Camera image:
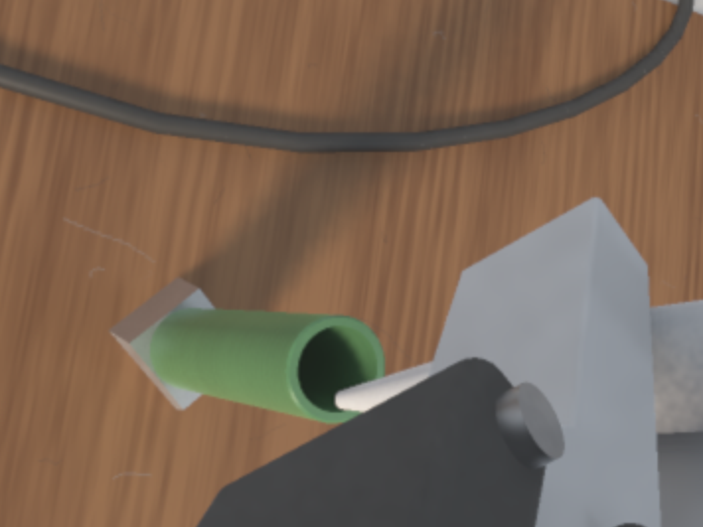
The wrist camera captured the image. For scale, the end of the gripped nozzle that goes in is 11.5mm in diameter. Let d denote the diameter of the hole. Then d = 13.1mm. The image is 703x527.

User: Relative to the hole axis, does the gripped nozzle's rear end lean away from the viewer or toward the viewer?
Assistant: Away
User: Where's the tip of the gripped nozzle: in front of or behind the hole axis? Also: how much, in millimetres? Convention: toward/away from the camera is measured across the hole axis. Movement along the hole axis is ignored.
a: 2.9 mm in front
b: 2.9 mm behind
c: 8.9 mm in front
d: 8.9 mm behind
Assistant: c
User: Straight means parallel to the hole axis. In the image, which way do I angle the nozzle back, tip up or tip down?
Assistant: Tip up
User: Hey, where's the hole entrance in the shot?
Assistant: (338, 369)
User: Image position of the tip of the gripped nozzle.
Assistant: (342, 399)
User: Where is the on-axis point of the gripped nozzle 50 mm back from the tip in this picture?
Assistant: (646, 370)
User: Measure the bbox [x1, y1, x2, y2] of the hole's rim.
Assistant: [297, 325, 377, 412]
